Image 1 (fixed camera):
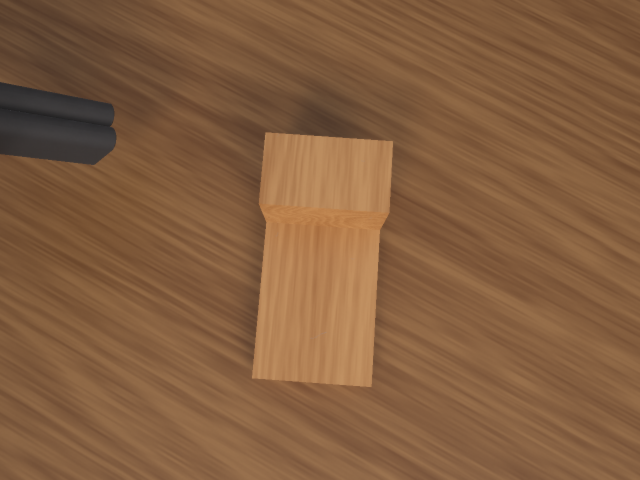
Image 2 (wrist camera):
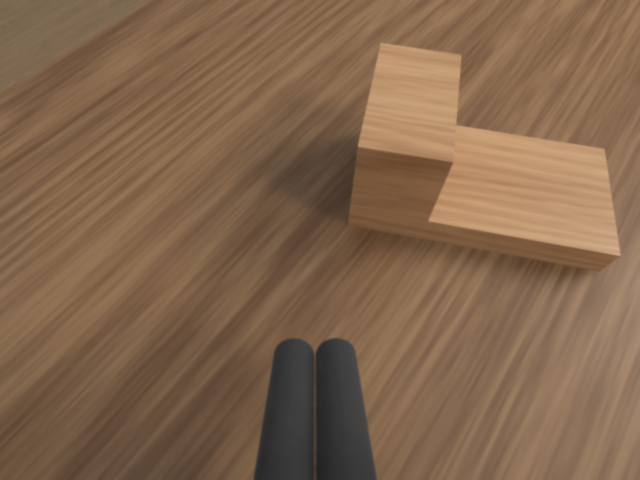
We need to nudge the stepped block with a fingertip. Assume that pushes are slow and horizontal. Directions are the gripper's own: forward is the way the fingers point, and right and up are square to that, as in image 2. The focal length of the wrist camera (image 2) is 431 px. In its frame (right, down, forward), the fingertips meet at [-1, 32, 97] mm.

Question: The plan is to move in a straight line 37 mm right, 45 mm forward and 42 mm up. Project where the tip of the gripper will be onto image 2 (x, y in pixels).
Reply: [439, 167]

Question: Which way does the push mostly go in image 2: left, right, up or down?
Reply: up

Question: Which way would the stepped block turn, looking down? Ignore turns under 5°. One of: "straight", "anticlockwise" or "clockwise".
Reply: straight

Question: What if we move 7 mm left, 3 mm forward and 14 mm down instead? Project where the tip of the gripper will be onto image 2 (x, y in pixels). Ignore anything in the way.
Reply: [284, 422]

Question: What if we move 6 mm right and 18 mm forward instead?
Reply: [338, 341]

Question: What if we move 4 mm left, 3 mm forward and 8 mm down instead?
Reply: [296, 403]

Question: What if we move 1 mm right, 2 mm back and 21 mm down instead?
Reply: [319, 466]

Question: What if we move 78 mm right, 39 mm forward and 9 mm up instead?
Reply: [568, 279]

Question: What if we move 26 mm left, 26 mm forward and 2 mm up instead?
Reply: [221, 320]

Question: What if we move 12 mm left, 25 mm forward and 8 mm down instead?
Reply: [273, 354]
